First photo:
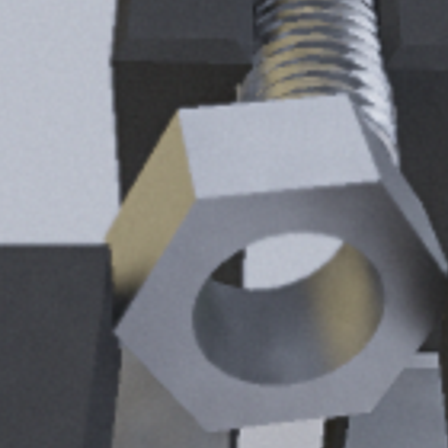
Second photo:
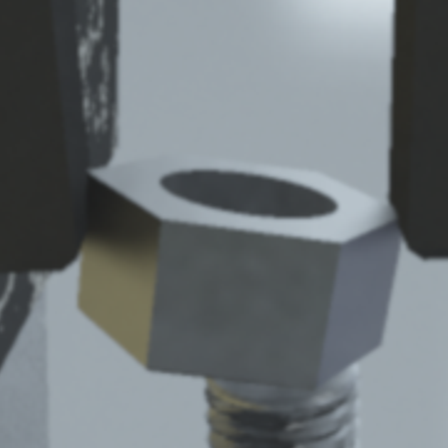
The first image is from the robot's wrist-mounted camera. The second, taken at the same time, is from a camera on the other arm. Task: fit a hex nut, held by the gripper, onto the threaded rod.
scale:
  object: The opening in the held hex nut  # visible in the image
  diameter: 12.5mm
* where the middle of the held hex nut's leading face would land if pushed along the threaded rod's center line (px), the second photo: (232, 374)
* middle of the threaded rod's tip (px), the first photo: (317, 175)
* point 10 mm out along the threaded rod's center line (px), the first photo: (320, 270)
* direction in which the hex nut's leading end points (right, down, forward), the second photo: [-0.14, 0.91, 0.40]
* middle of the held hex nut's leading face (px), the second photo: (230, 330)
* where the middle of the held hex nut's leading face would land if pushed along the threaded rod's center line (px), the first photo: (264, 186)
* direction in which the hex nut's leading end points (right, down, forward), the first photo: [-0.17, -0.57, 0.80]

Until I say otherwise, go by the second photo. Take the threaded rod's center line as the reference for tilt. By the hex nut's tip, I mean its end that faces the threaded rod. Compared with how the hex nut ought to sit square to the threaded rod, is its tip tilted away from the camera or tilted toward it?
Toward it
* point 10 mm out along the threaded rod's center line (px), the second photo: (279, 239)

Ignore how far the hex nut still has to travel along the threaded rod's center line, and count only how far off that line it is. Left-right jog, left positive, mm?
-3.7 mm

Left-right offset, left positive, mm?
3.7 mm
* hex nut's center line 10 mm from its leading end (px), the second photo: (249, 195)

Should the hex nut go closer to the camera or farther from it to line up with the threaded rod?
Farther
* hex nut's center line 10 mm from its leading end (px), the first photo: (288, 310)
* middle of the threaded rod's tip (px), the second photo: (281, 366)
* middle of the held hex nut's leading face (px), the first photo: (264, 218)
